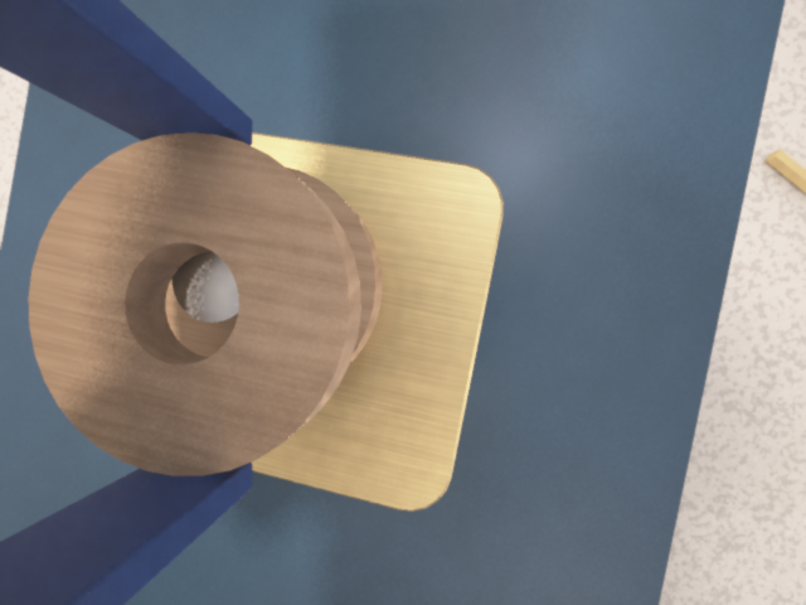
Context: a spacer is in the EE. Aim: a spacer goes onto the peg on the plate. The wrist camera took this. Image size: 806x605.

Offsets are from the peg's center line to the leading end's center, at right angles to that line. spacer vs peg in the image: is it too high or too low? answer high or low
low
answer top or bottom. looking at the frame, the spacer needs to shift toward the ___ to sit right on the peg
top
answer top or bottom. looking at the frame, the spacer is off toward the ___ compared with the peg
bottom
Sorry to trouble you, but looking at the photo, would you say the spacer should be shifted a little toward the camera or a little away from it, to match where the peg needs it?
away
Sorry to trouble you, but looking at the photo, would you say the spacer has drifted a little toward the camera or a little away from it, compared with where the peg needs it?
toward
